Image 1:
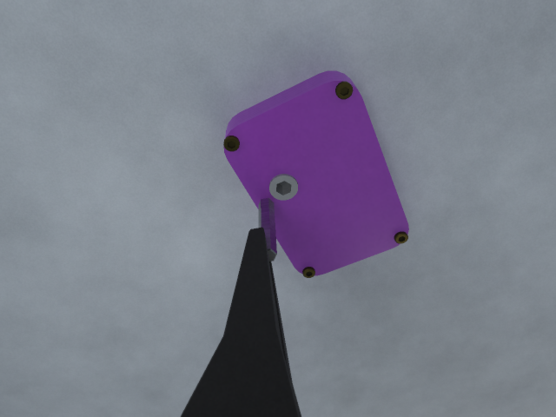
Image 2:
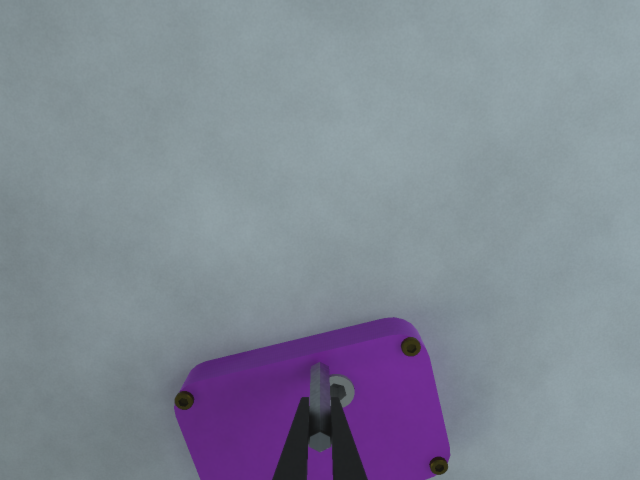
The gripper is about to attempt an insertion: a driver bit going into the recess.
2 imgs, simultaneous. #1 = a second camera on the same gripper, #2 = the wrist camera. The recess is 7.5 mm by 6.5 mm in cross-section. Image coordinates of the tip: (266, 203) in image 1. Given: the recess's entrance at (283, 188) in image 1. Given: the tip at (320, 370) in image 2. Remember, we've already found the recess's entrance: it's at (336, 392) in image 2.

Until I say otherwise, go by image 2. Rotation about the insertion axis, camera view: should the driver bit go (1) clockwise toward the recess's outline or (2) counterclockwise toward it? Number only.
2
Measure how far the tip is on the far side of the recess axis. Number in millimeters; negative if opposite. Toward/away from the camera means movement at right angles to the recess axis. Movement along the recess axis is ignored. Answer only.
-9.3
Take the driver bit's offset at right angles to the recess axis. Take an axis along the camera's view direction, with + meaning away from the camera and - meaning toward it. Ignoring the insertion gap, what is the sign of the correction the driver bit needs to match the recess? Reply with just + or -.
+
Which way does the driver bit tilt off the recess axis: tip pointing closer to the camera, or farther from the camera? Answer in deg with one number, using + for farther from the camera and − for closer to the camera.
0
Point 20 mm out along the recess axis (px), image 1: (286, 214)
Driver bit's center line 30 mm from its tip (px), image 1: (267, 246)
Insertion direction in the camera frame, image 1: [-0.04, -0.56, 0.83]
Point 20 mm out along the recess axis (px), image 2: (338, 430)
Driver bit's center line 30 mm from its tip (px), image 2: (320, 428)
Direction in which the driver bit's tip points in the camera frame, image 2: [0.00, -0.25, 0.97]
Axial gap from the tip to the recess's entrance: 1.0 mm
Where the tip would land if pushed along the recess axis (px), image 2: (320, 368)
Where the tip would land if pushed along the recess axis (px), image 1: (266, 202)
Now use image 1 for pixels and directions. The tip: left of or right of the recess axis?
Left
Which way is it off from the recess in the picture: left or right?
Left
